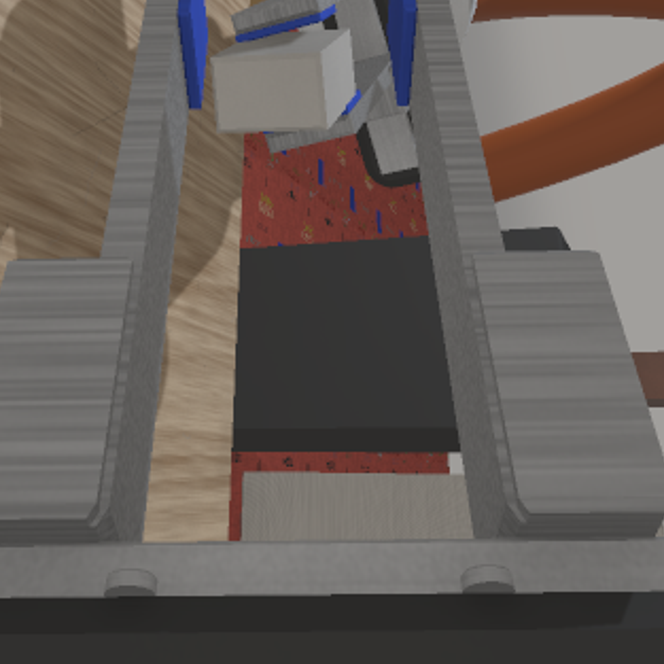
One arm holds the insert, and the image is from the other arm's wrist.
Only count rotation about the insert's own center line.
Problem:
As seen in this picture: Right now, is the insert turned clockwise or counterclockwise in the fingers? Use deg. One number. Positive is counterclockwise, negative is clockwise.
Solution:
-11.5
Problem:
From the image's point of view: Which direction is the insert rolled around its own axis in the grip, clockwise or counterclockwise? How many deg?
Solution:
Clockwise, 11.5°
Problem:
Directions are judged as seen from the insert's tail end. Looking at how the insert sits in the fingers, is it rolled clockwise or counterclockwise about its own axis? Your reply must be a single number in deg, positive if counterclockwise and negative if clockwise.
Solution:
11.5
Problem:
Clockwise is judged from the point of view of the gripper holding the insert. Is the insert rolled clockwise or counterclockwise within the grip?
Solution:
Counterclockwise
